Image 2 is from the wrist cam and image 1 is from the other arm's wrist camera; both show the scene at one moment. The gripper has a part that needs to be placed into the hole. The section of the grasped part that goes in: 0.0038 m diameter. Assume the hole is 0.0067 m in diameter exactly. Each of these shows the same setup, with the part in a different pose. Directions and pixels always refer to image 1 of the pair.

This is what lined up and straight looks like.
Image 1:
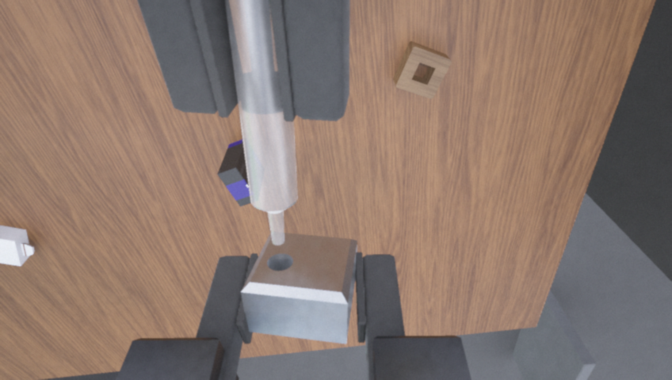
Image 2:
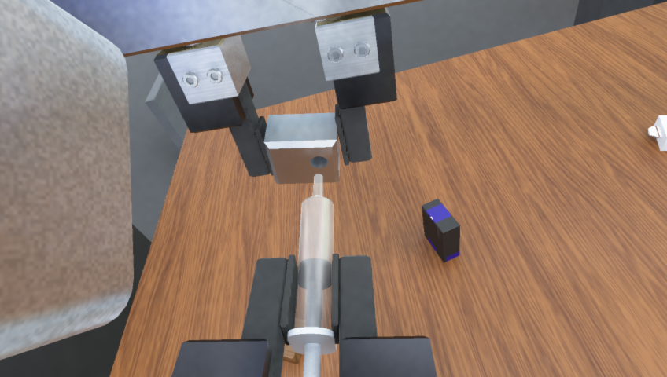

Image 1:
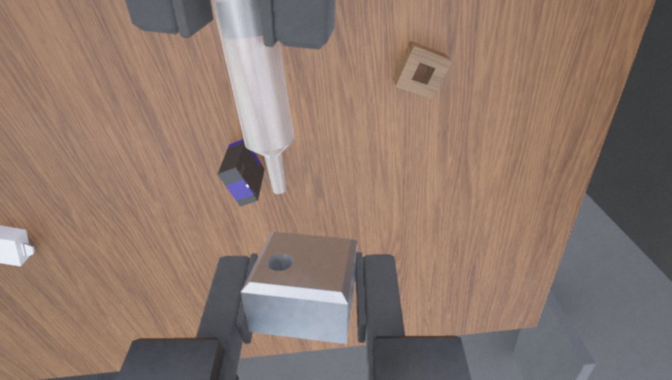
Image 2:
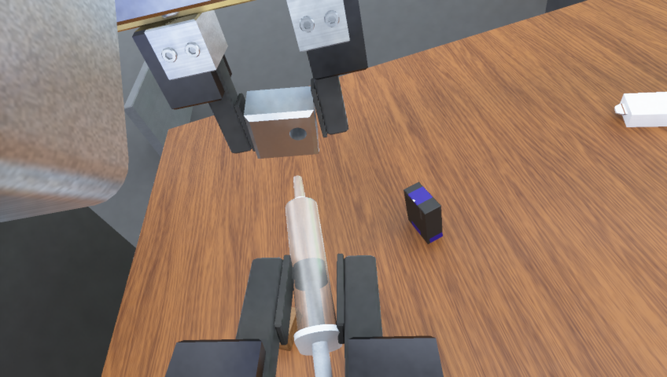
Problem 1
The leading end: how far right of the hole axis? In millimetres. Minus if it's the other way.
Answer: 1.3
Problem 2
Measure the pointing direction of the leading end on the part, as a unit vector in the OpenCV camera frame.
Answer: [0.09, 0.87, 0.49]

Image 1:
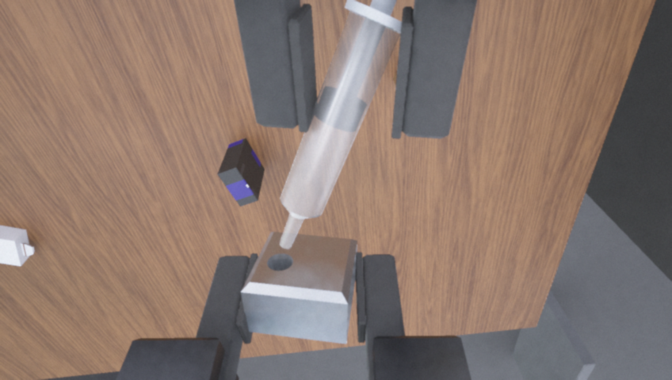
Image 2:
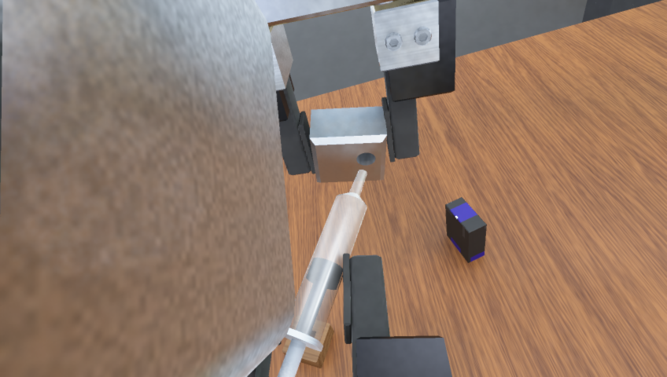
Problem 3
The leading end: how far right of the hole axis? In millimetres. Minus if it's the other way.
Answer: 1.6
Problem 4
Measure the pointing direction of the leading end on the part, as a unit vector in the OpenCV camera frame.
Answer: [-0.37, 0.84, 0.40]

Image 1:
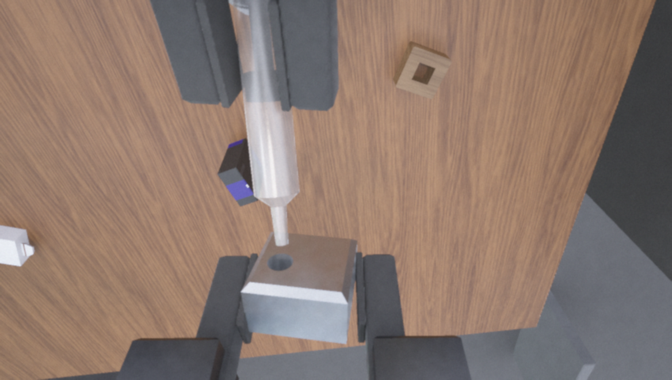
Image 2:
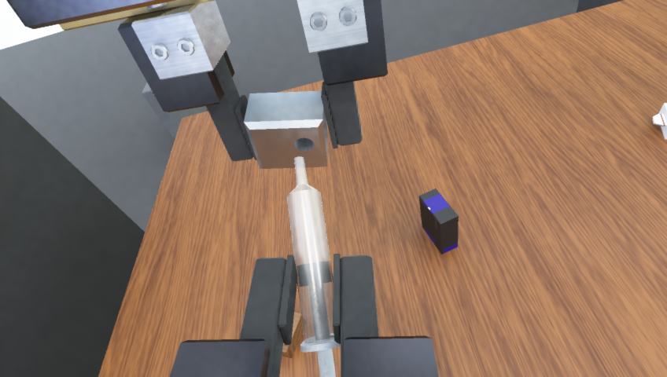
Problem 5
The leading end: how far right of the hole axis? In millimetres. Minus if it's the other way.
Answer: 0.9
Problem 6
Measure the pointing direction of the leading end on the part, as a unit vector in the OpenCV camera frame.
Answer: [0.07, 0.99, 0.16]

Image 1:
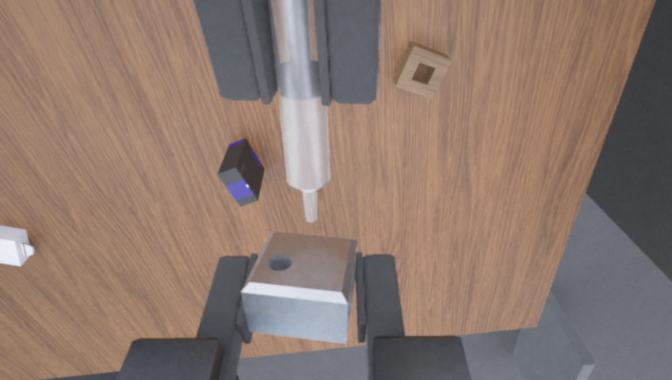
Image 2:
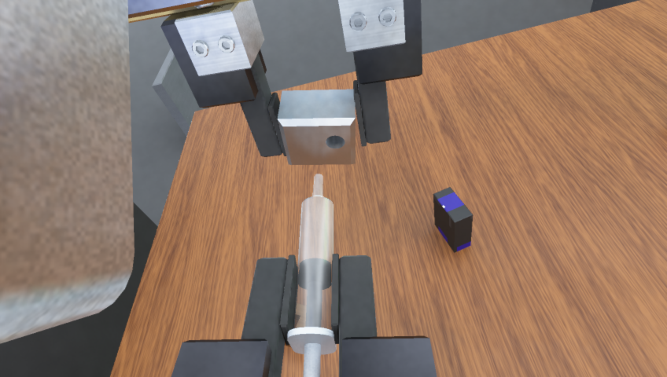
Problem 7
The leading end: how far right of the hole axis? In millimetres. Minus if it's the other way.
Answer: 8.8
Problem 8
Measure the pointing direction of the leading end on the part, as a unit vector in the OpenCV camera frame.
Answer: [0.01, 0.85, 0.52]
